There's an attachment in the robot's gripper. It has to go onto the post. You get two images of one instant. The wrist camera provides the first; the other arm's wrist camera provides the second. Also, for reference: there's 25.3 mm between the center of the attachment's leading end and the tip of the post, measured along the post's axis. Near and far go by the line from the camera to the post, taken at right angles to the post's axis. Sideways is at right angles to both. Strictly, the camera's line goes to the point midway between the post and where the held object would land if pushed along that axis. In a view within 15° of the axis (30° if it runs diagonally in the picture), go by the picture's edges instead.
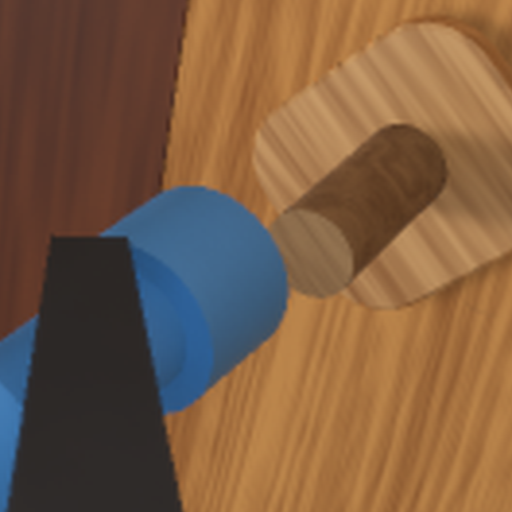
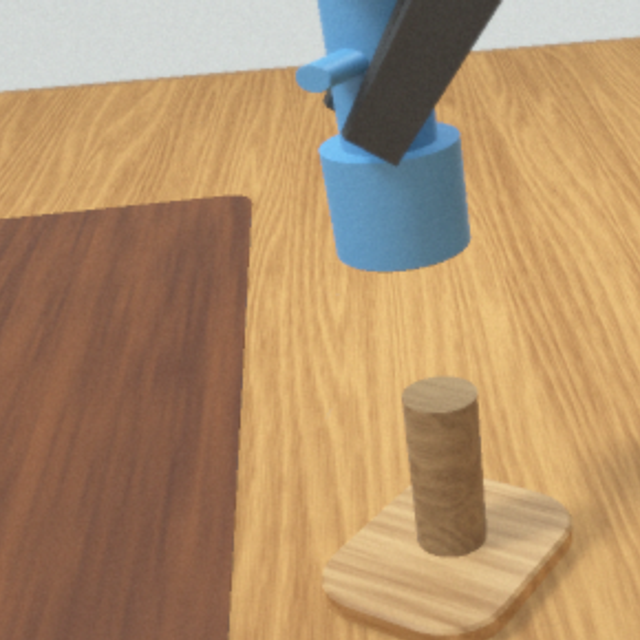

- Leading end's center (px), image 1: [210, 268]
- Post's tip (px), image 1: [309, 254]
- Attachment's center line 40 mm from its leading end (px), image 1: [27, 409]
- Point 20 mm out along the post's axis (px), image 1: [240, 317]
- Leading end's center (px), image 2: [404, 246]
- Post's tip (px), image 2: [439, 394]
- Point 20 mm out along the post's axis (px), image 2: [430, 293]
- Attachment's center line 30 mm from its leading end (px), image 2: [379, 69]
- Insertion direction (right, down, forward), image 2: [0.05, 0.81, 0.58]
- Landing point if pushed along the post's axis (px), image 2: [416, 372]
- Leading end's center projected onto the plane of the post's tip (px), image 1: [300, 191]
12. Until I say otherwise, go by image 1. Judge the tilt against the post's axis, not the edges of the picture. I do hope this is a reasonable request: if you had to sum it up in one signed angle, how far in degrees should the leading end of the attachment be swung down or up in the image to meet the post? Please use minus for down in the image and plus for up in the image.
+2°
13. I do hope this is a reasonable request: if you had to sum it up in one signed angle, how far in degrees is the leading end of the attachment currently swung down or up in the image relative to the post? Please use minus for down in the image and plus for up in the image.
-2°
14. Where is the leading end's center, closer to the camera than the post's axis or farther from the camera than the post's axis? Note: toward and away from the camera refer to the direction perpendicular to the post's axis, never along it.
Closer
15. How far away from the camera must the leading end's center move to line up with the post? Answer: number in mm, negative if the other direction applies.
6.5
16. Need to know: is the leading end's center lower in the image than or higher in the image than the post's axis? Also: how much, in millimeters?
Higher, 7.6 mm
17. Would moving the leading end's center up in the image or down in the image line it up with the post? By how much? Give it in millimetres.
Down, 7.6 mm
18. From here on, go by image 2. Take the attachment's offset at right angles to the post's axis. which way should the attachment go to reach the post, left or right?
right
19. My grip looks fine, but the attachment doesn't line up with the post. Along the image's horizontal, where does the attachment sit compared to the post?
To the left of it.
